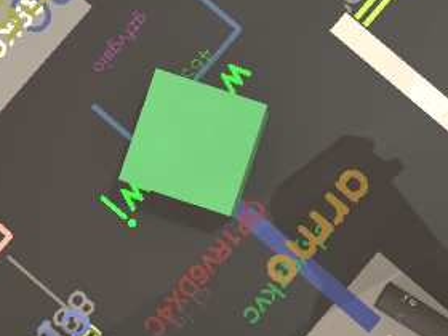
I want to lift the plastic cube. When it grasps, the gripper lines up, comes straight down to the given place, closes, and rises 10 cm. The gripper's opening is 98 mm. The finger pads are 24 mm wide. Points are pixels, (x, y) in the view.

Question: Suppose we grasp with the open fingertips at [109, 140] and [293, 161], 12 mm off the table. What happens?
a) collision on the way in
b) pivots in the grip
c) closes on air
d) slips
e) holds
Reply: e
